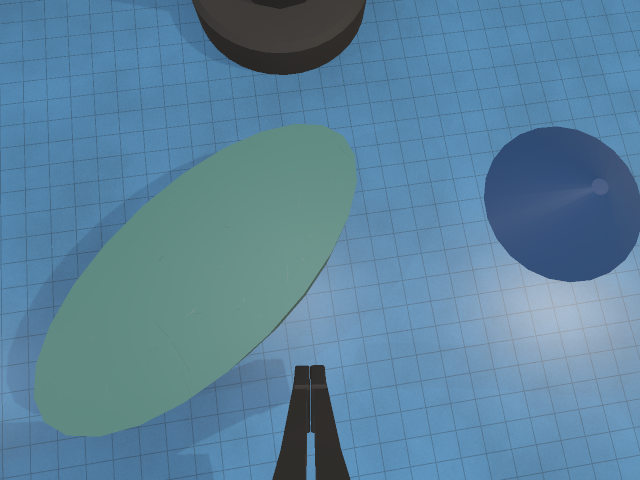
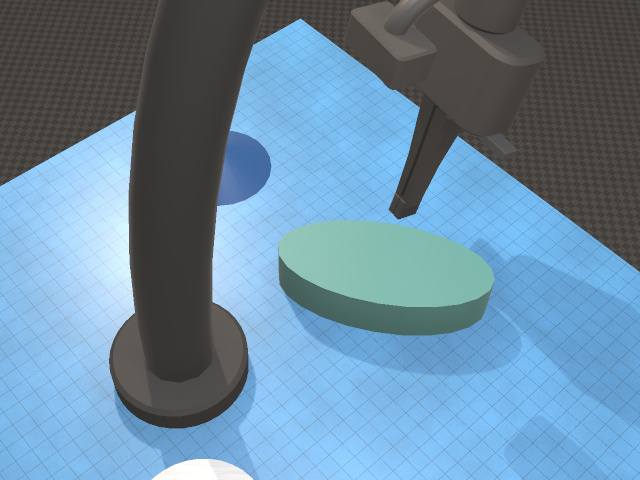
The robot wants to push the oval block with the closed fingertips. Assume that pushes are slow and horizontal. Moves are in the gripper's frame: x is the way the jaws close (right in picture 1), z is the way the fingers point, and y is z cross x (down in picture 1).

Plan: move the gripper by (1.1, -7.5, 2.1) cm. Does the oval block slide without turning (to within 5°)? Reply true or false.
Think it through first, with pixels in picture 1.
The push goes from (310, 386) to (334, 198).
In picture 1, it goes mostly up.
The center of mass is at (216, 272).
The push's line passes right of the center of mass.
Pushing up, right of the center of mass, turns it counterclockwise.
Answer: false
